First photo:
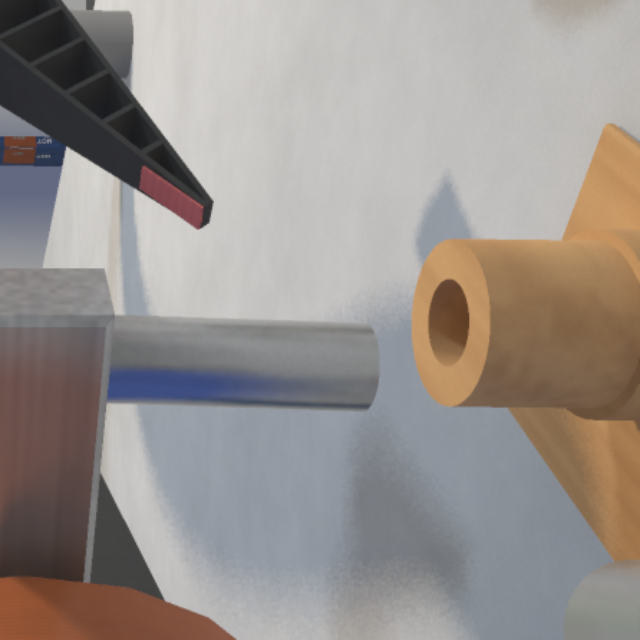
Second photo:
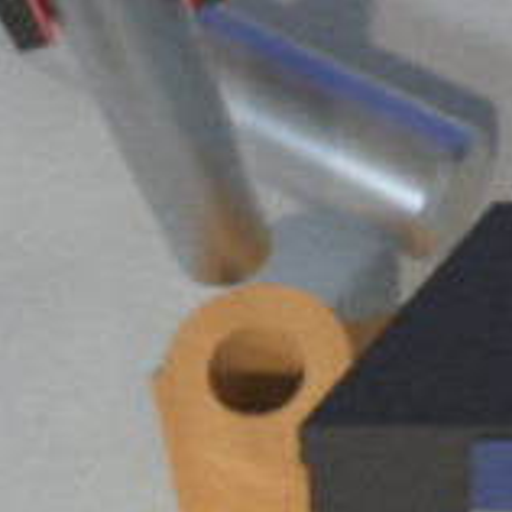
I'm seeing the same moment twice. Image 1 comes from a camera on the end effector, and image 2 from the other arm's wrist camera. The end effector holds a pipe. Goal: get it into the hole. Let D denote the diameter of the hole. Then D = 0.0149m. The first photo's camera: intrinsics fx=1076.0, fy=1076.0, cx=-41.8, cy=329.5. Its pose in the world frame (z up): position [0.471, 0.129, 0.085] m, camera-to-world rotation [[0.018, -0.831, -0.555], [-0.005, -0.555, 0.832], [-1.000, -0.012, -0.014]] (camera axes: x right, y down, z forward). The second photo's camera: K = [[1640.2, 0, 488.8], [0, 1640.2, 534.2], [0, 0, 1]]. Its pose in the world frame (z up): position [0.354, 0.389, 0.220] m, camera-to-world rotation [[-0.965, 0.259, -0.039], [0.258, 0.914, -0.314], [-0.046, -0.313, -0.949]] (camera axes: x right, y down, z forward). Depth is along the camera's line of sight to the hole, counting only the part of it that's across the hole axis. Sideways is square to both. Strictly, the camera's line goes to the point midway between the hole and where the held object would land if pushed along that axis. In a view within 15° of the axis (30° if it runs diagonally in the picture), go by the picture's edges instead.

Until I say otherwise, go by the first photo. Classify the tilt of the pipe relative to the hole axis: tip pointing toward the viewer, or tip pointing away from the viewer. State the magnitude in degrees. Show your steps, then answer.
If it were straight, the pipe would be seen about 69° from end-on
It's seen about 70° from end-on
Its rear end leans 70 - 69 = 1° away from the viewer, so its tip points toward the viewer
=> Toward, 1°
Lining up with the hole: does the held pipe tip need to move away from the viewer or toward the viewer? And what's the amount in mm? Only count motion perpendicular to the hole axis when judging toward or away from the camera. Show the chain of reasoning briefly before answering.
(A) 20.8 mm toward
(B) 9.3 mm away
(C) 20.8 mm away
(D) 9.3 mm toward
The first photo: tip at (362, 367), hole at (447, 322)
The second photo: tip at (221, 240), hole at (256, 370)
Let g be the gap along the axis, d the offset away from the first photo's camera, and s the offset downward in the first photo
s ≈ 7.5 mm
In the first photo it looks 12.3 mm out along the axis: 0.9 g + 0.43 d - 0.01 s = 12.3
In the second photo it looks 18.4 mm out along the axis: 0.44 g - 0.81 d + 0.38 s = 18.4
Solving: g = 18.2 mm, d = -9.3 mm
=> B
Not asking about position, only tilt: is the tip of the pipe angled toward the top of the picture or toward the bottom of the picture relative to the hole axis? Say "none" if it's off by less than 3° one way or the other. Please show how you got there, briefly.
Tip at (362, 367)
30 mm back along its center line: (176, 361)
If it were straight, that would be at (176, 364)
The difference has a component of 3.7 px toward the top of the picture
At about 6.22 px/mm, that's 3.7 / 6.22 = 0.6 mm
Its rear end leans asin(0.6 / 30) = 1° that way, so its tip points toward the bottom of the picture
=> none
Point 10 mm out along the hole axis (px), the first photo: (389, 322)
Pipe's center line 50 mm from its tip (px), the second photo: (132, 35)
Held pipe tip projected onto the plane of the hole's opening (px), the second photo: (245, 298)
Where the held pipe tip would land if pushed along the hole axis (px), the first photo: (474, 368)
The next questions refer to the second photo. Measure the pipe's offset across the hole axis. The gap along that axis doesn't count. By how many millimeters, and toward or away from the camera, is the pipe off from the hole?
11.7 mm away from the camera.
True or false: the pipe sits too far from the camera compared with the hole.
True
